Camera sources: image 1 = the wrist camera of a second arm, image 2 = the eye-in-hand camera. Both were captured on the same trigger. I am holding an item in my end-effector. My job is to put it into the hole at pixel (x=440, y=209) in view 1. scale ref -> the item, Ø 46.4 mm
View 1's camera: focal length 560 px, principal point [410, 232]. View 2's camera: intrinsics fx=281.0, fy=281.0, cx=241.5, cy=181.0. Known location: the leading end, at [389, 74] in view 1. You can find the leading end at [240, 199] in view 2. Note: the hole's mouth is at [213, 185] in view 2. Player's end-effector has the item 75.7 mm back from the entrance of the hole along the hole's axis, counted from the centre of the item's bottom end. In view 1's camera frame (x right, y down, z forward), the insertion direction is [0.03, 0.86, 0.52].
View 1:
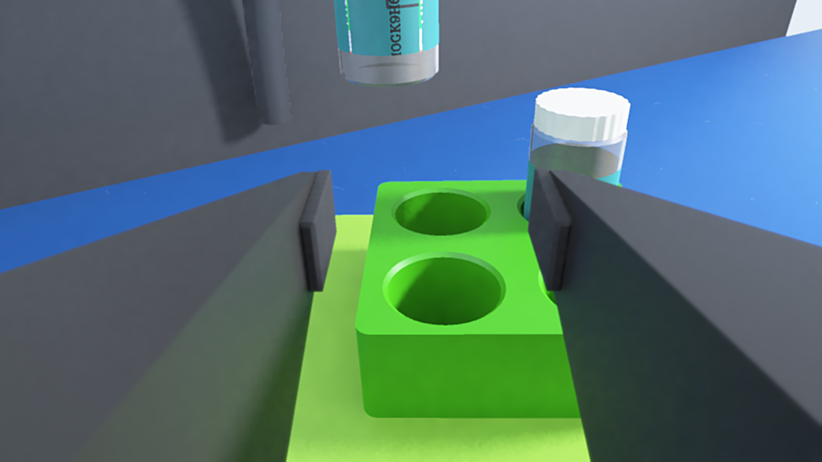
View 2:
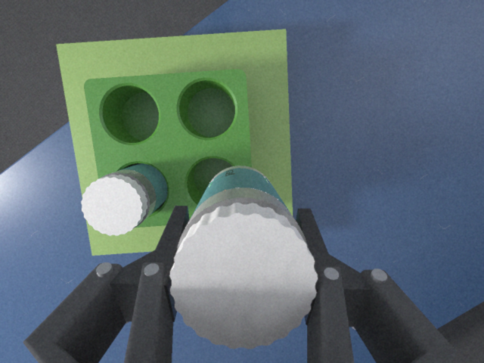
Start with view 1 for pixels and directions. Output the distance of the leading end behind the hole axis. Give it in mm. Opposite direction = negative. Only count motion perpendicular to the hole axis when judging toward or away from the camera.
-2

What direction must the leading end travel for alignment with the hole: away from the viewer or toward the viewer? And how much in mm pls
away, 2 mm

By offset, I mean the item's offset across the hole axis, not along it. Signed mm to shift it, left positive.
-24 mm
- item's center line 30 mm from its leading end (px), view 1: [386, 7]
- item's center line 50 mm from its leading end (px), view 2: [241, 223]
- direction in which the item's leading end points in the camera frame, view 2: [-0.02, -0.17, 0.98]
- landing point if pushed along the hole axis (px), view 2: [239, 180]
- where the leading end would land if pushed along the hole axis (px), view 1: [396, 212]

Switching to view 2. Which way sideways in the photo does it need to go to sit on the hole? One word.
left

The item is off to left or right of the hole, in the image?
Right
